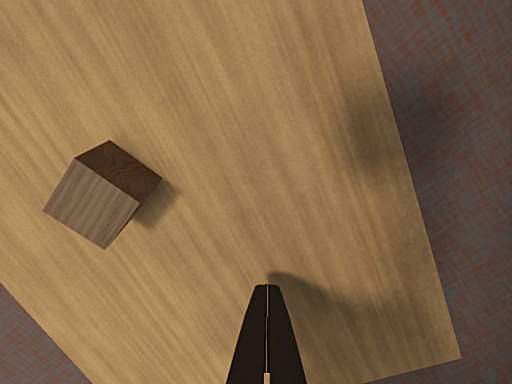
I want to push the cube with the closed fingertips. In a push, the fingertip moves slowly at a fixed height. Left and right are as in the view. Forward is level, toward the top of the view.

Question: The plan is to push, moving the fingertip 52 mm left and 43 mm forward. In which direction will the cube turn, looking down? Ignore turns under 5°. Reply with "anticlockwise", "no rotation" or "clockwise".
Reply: anticlockwise

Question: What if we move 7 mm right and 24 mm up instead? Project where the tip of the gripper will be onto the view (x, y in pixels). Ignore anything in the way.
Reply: (285, 331)

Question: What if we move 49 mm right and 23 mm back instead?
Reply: (373, 330)

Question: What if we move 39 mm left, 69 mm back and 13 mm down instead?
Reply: (196, 368)

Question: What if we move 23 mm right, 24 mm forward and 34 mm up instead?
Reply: (342, 299)

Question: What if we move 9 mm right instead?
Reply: (288, 288)
